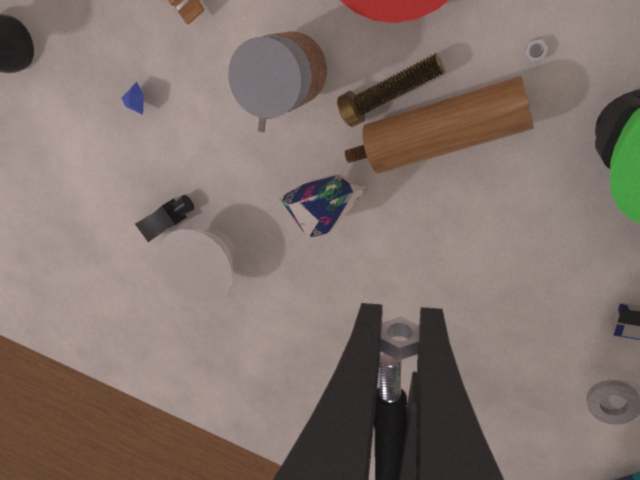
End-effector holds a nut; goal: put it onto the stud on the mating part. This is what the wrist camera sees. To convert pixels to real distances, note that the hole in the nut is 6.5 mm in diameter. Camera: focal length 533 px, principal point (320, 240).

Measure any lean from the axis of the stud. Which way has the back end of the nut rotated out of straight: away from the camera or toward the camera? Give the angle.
Toward the camera, 7°
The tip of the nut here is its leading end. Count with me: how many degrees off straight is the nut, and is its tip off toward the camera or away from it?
7 degrees, away from the camera.
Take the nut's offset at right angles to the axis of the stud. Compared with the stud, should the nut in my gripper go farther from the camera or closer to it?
It should go closer to the camera.
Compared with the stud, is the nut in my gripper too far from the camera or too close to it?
It's too far from the camera.
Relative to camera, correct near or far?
Near
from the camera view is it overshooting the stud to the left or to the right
to the right
